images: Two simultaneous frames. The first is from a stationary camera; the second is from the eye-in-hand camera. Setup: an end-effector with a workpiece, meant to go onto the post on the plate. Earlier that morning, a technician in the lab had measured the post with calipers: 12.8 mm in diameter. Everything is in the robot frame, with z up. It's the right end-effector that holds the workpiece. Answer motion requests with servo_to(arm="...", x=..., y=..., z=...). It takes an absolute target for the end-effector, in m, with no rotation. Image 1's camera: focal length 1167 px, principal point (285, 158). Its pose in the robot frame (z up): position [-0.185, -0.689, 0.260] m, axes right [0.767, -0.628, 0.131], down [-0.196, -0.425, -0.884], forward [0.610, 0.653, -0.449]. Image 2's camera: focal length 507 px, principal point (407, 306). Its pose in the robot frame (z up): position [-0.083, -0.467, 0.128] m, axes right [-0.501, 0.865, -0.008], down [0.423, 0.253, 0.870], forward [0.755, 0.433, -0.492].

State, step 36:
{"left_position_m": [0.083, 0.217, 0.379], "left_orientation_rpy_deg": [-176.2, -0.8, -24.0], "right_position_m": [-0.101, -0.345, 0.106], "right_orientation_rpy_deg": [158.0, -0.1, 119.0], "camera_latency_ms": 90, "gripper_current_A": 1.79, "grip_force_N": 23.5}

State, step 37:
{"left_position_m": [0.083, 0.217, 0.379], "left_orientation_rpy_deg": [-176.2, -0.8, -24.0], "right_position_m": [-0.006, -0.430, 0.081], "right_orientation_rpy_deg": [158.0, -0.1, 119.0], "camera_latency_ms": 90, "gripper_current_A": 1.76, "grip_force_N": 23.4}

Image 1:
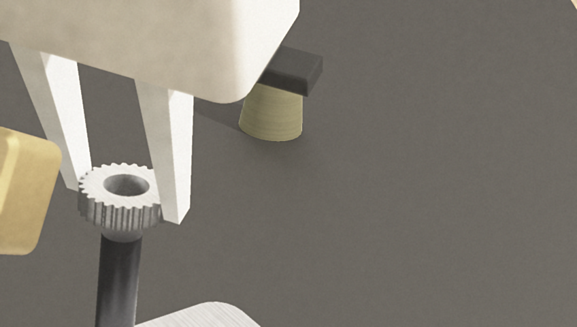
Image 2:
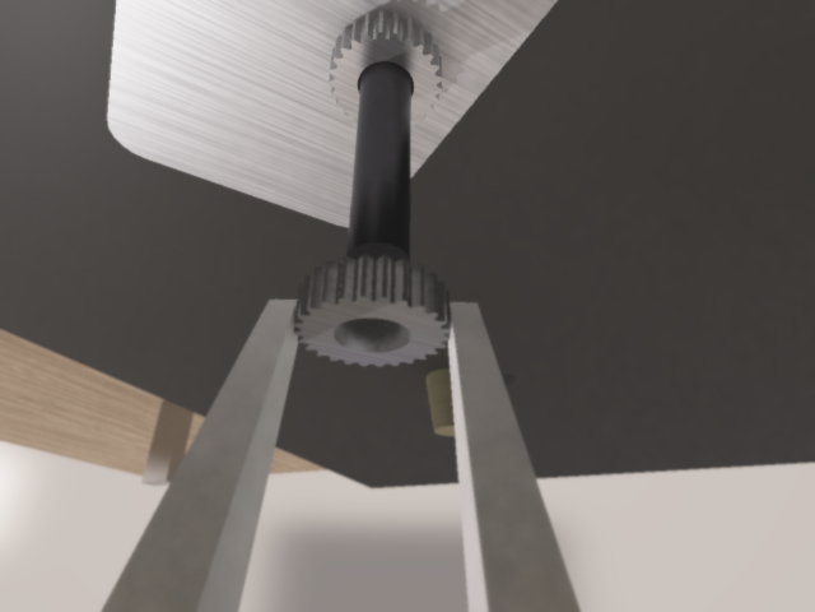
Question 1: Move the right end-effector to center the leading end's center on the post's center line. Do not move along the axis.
servo_to(arm="right", x=-0.006, y=-0.429, z=0.081)

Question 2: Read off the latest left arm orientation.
[-176.2, -0.8, -24.0]

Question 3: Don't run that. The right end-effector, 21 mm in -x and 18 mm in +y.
servo_to(arm="right", x=-0.027, y=-0.412, z=0.081)
